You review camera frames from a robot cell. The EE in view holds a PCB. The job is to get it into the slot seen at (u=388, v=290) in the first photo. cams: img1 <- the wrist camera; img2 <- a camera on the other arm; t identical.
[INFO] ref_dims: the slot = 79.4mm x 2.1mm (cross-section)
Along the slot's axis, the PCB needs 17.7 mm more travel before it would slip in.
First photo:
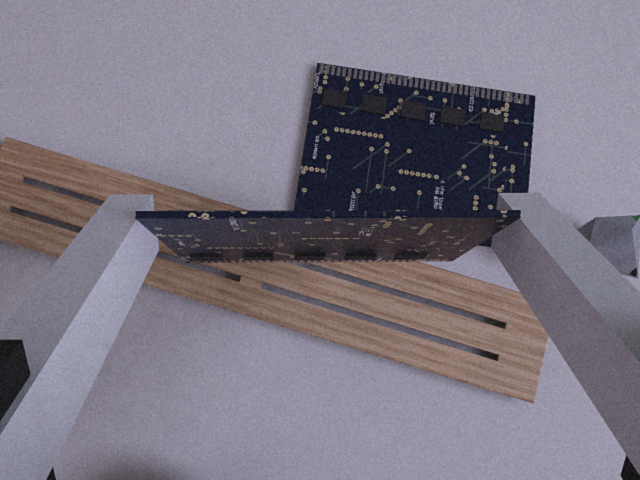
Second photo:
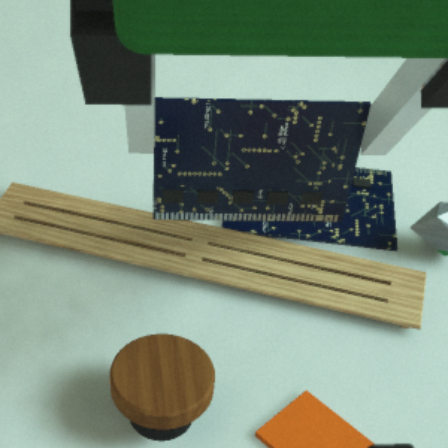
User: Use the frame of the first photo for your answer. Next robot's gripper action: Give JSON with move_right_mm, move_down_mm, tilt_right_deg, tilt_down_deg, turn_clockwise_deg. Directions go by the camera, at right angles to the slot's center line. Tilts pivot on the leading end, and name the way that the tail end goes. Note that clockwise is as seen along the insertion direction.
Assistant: {"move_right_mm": 22.7, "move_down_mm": 6.8, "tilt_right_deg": 0, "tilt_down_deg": -1, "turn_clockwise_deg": 17}
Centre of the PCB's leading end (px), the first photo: (320, 259)
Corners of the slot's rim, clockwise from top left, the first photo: (276, 252), (503, 321), (501, 328), (274, 258)
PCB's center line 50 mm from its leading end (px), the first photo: (328, 222)
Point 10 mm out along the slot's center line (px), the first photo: (392, 286)
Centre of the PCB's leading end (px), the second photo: (247, 219)
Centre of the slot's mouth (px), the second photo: (297, 262)
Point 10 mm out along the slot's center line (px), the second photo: (301, 245)
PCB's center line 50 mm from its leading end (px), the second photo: (261, 117)
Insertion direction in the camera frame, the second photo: [-0.04, 0.68, 0.73]
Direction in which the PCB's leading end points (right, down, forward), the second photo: [-0.04, 0.68, 0.73]
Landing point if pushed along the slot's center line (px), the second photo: (243, 251)
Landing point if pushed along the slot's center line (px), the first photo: (318, 269)
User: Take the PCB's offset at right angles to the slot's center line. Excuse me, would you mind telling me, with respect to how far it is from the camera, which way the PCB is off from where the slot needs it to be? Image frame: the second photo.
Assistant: Too far from the camera
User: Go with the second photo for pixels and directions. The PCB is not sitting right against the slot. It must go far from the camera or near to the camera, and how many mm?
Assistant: Near to the camera, by 2.1 mm.
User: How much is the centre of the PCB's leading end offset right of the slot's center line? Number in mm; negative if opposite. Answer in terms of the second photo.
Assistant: -23.6
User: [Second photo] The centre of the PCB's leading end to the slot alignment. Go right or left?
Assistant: Right
